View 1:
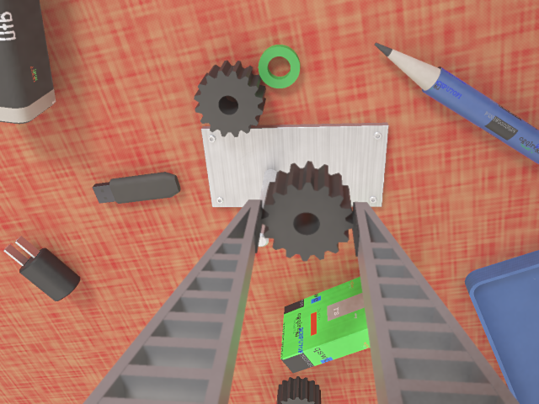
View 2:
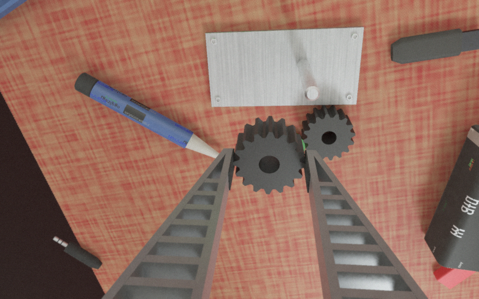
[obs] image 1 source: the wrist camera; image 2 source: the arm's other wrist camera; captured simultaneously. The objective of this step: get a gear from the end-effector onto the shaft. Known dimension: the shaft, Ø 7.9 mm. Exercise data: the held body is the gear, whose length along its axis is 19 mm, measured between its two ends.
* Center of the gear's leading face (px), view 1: (307, 199)
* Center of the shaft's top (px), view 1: (260, 241)
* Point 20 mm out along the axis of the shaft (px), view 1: (255, 269)
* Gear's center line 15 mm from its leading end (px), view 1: (306, 218)
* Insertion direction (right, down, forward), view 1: [0.08, -0.53, 0.85]
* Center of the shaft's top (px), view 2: (312, 94)
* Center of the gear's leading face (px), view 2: (268, 146)
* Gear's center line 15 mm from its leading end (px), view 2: (269, 160)
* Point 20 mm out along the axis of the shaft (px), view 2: (316, 107)
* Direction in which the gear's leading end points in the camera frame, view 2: [0.06, -0.48, 0.87]
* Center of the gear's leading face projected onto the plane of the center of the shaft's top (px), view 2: (269, 141)
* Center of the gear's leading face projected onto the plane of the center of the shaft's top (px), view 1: (308, 192)
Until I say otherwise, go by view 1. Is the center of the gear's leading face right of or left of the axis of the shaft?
Right
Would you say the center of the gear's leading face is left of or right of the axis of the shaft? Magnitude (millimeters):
Right, 19 mm
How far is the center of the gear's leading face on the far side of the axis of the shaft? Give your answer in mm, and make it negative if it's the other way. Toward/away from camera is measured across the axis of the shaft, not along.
-29
